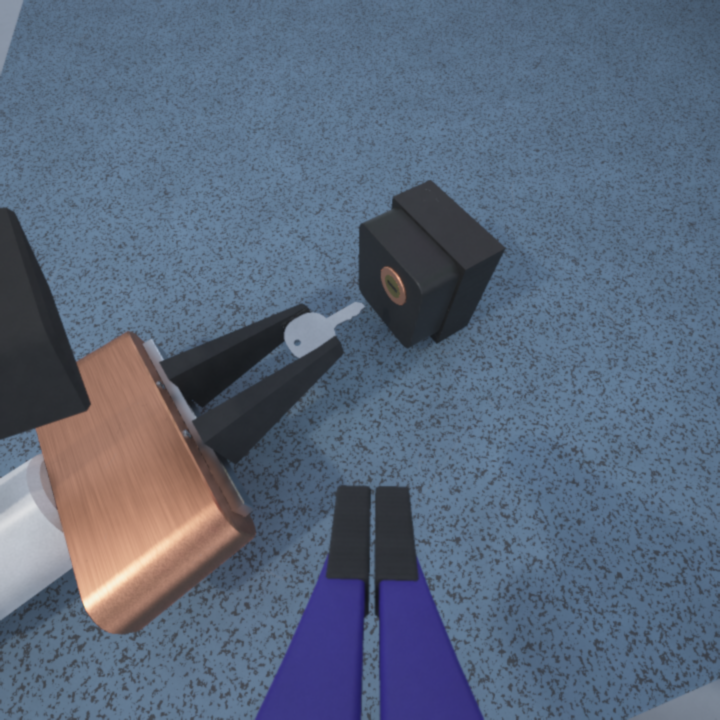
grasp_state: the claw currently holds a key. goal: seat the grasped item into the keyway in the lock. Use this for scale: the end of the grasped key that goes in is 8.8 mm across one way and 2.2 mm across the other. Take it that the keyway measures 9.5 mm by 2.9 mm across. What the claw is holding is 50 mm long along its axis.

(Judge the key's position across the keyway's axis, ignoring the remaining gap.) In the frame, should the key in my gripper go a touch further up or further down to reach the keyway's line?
up

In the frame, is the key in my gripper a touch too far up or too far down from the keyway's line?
down

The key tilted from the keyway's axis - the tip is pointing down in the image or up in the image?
Up

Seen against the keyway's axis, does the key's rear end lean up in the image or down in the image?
Down

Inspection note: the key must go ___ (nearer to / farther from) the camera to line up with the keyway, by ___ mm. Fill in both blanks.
Nearer to, 7 mm

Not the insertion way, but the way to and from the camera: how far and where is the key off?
7 mm too far from the camera

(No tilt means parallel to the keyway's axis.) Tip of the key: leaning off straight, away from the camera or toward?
Toward

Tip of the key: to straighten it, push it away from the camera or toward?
Away

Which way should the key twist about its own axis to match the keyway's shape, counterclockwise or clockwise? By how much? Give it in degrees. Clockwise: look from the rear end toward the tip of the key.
Unclear from this view: somewhere between 9° clockwise and 22° counterclockwise. A closer look or another angle would help.

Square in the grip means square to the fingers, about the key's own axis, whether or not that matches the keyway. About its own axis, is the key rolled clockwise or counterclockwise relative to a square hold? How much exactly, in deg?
Hard to tell from this view: probably between 22° clockwise and 9° counterclockwise. A closer look or another angle would help.
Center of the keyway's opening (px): (392,286)
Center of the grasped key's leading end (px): (363,305)
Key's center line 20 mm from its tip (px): (334,322)
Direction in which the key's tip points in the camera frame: [0.84, -0.51, 0.20]
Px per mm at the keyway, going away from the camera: 0.7
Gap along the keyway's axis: 19 mm
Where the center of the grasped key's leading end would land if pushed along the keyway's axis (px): (389,292)
